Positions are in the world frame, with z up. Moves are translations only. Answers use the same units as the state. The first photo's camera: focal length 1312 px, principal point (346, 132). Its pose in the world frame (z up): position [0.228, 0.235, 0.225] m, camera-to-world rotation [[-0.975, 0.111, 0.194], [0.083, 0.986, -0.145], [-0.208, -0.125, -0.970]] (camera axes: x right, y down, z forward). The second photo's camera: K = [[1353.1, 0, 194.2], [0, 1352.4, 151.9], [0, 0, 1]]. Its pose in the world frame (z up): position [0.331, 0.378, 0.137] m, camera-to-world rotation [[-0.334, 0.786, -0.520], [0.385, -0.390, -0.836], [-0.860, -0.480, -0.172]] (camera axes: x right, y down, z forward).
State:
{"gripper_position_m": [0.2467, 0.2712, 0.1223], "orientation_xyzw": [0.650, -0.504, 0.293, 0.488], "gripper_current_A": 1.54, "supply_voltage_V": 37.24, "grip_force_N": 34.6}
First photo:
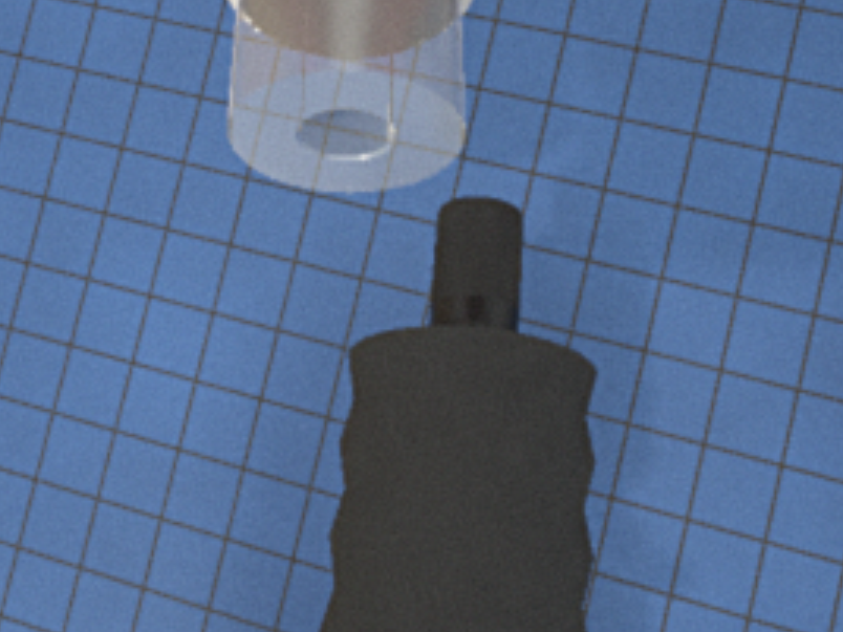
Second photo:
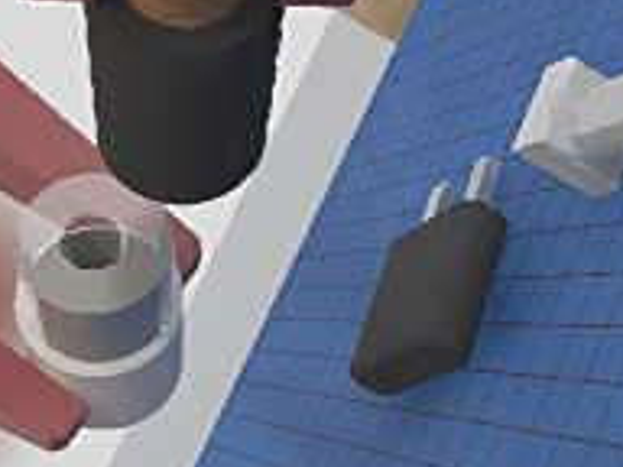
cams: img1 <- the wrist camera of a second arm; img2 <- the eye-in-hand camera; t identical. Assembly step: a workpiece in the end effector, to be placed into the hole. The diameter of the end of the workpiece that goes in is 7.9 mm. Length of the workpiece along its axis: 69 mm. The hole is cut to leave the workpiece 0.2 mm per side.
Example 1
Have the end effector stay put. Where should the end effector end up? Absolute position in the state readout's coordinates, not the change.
[0.2467, 0.2712, 0.1223]
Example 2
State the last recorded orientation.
[0.650, -0.504, 0.293, 0.488]
